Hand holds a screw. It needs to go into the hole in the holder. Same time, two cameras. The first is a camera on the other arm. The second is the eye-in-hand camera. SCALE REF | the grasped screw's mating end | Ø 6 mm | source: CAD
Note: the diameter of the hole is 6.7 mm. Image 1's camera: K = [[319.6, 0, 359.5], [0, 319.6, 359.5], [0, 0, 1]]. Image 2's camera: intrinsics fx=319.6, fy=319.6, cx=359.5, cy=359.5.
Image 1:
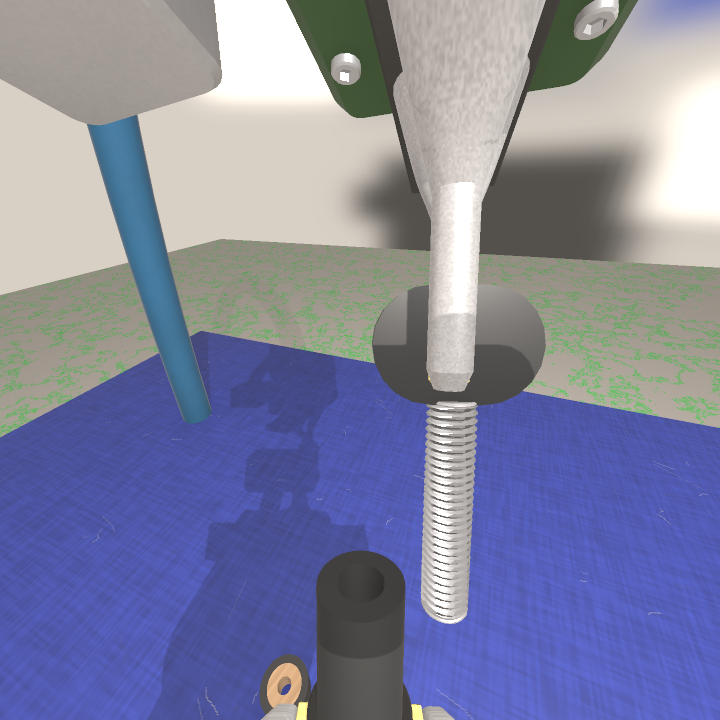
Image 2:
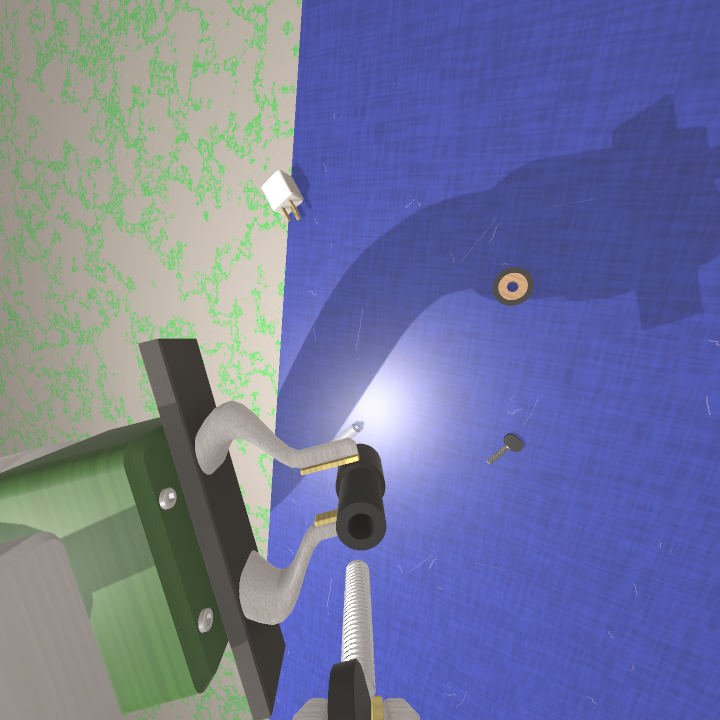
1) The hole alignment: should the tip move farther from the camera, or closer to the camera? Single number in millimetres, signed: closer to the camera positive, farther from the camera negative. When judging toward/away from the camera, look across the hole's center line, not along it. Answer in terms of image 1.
-2.1

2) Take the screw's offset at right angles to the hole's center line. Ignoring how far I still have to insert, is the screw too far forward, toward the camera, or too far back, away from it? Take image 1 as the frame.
It's too far forward.

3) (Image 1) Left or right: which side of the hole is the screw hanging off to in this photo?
right

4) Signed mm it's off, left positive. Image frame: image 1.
-11.0 mm
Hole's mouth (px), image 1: [360, 581]
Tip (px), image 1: [443, 604]
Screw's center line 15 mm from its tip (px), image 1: [448, 493]
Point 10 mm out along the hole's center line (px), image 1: [361, 514]
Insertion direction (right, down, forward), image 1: [-0.01, 0.99, 0.11]
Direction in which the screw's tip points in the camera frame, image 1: [-0.01, 0.99, 0.11]
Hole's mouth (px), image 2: [361, 526]
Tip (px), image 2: [357, 570]
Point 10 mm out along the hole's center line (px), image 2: [361, 554]
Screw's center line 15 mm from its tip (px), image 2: [357, 625]
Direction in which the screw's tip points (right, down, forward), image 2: [-0.01, -0.08, 1.00]
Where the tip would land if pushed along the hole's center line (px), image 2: [357, 569]
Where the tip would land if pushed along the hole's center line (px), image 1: [443, 605]
